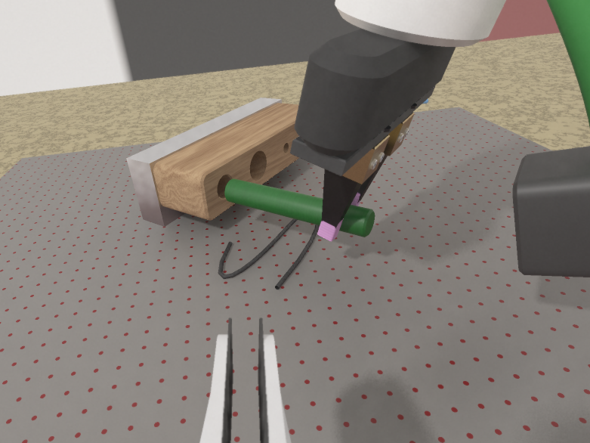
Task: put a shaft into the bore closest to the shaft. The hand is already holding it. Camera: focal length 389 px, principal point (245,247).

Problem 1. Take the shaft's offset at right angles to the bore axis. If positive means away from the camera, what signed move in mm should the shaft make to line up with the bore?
+4 mm

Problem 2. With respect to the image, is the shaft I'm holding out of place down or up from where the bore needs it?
down

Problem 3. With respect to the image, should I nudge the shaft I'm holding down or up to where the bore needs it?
up

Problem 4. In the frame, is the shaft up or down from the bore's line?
It's down from the line in the frame.
